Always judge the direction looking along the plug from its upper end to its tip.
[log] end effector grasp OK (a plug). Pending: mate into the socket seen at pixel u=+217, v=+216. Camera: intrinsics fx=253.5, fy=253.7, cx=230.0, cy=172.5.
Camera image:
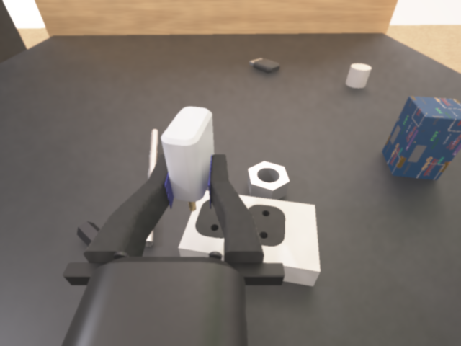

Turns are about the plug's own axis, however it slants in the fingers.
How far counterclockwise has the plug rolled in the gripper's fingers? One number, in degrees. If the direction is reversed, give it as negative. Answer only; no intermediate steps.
-12
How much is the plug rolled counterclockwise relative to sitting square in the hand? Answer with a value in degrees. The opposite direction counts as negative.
-12
